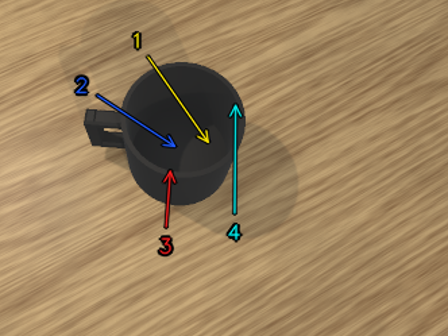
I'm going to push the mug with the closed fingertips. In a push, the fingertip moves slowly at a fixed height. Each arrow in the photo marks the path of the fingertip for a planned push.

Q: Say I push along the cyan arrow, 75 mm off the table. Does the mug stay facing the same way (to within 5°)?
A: No
